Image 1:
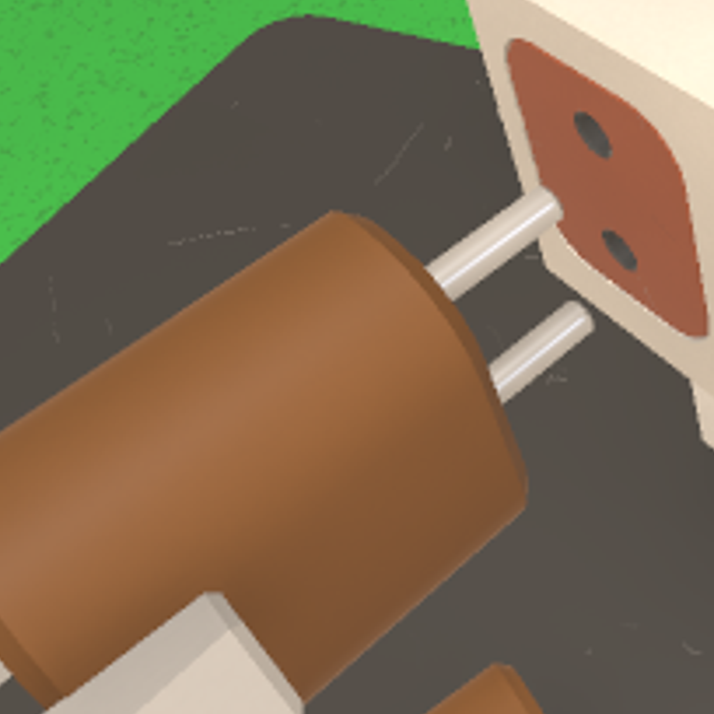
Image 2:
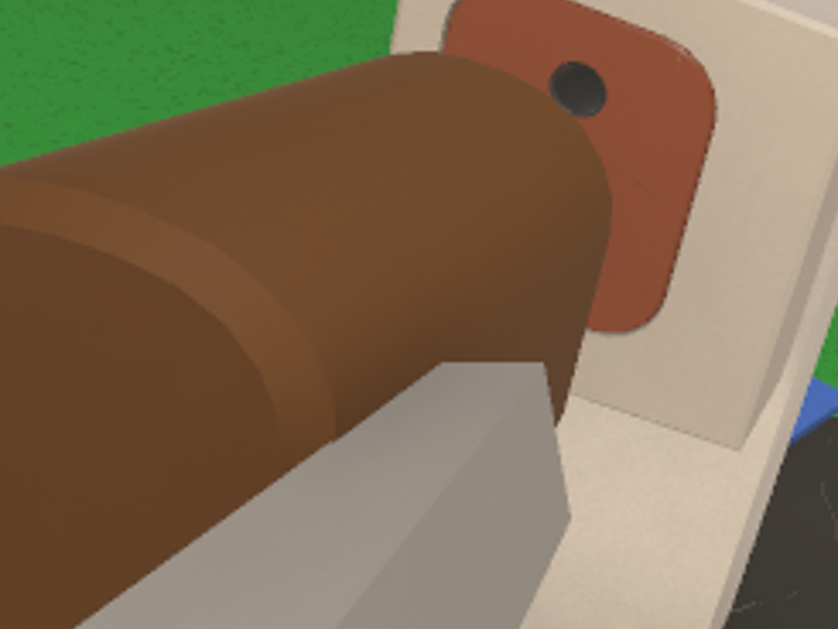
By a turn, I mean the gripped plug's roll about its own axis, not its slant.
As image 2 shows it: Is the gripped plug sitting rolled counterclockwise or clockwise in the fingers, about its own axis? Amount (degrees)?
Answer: Clockwise, 21.1°
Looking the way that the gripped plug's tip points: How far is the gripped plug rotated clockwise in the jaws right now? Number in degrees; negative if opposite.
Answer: +21.1
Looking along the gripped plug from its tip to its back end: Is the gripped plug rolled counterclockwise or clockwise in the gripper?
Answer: Counterclockwise
